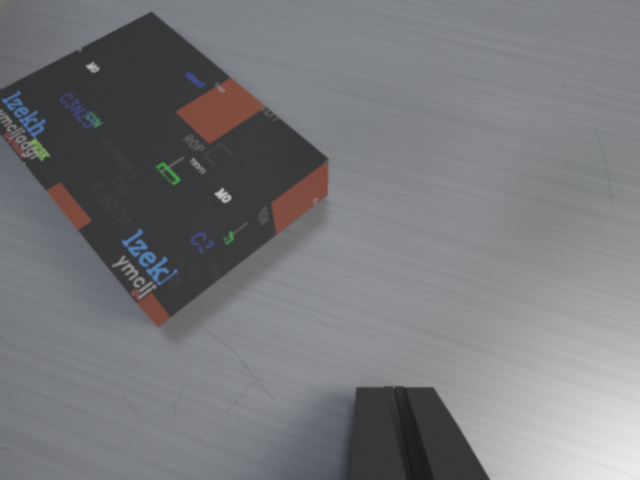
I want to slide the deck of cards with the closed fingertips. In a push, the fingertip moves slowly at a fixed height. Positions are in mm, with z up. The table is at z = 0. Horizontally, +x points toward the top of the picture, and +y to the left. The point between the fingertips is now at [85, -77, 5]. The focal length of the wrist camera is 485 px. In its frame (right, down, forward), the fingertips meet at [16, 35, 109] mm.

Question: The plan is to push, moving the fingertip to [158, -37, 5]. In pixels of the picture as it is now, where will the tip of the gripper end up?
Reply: [240, 143]

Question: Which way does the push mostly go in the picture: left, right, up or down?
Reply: up

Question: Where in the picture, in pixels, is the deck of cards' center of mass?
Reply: [154, 149]

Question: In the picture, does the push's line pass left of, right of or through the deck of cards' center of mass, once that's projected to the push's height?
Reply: Right of it

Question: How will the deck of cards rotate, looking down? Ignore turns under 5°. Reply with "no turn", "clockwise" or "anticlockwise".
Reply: anticlockwise

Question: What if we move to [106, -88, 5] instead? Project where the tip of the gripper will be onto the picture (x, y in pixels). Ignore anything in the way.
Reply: [431, 307]
